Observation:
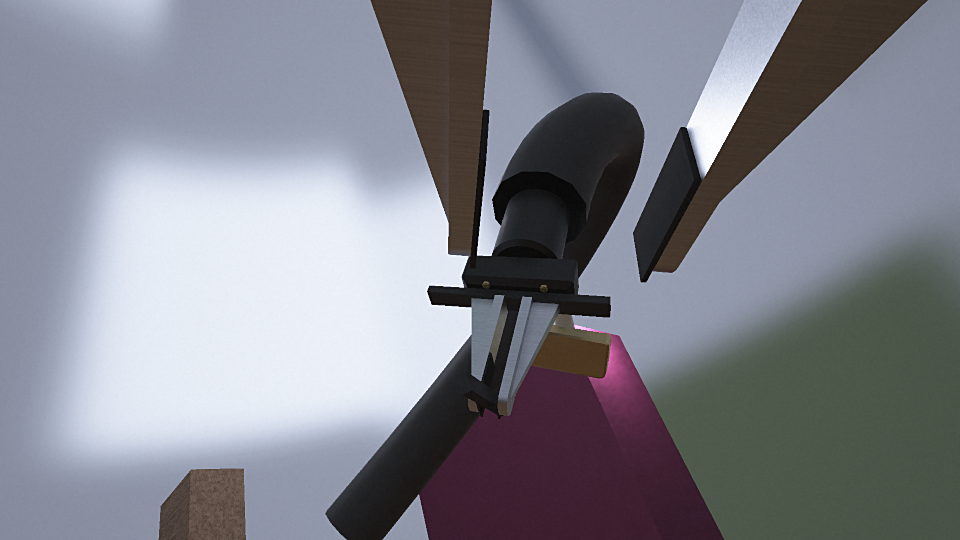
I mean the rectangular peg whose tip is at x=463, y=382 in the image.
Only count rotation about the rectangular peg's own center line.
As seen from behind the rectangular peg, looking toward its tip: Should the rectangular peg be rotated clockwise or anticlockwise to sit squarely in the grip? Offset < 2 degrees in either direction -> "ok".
Anticlockwise
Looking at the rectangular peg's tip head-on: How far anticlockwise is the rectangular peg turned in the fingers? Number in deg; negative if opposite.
+29
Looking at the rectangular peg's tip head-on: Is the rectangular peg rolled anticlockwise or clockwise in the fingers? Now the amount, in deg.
29 degrees anticlockwise
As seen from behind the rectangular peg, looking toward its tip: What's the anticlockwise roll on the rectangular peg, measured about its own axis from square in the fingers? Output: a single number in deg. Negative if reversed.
-29
